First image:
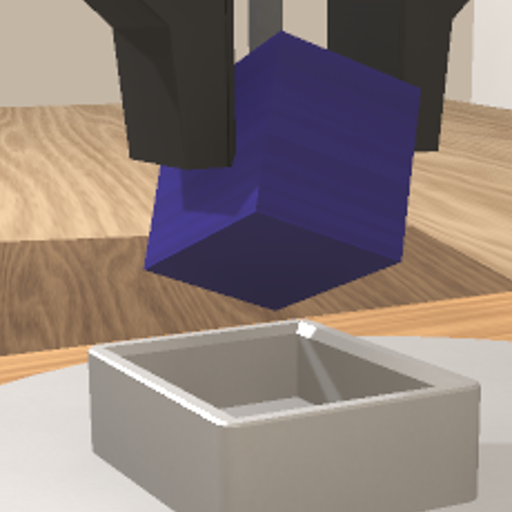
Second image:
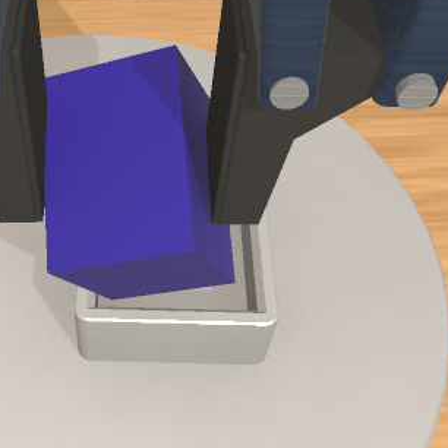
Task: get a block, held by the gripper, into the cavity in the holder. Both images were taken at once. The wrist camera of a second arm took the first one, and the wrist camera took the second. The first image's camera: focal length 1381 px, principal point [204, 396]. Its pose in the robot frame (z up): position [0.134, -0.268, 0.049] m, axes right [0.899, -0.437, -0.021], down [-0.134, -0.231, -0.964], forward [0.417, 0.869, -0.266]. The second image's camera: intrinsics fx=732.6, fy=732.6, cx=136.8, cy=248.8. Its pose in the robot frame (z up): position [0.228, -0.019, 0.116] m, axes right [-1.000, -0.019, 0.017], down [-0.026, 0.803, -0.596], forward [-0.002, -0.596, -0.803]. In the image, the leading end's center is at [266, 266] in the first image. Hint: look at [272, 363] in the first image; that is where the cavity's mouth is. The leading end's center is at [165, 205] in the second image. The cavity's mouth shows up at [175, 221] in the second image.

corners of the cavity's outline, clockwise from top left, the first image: [115, 348], [297, 324], [448, 381], [240, 413]
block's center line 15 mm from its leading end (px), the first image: [280, 165]
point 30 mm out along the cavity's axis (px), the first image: [270, 138]
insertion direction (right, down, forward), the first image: [0.02, 0.96, 0.27]
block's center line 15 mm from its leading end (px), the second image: [135, 179]
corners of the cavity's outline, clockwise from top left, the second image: [104, 147], [244, 151], [258, 306], [94, 302]
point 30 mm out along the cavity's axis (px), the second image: [186, 106]
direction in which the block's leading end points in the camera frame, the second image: [0.35, 0.22, 0.91]
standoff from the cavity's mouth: 12 mm
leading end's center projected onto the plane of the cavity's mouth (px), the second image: [162, 245]
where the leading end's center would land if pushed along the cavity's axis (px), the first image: [267, 352]
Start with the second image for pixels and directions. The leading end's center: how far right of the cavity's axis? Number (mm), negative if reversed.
-2
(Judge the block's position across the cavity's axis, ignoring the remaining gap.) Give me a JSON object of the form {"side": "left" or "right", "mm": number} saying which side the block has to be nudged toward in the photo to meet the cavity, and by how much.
{"side": "right", "mm": 2}
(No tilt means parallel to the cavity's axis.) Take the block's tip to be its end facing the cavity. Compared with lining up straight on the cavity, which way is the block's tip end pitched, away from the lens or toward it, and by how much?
Away from the lens, 25°
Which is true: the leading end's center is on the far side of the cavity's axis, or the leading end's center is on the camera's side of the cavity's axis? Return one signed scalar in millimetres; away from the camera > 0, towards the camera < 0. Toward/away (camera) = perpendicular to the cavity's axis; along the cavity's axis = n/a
-6
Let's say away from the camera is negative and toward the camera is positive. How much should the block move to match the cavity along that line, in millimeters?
-6 mm
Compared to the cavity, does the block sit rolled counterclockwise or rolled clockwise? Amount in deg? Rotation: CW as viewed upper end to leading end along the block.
1° counterclockwise
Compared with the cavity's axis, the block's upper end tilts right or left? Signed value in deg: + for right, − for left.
-19
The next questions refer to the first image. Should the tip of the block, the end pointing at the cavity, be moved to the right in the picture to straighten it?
Yes
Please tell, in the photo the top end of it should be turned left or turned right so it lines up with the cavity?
left
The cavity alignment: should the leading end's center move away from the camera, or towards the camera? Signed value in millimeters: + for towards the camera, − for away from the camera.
7
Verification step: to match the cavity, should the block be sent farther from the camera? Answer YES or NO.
NO
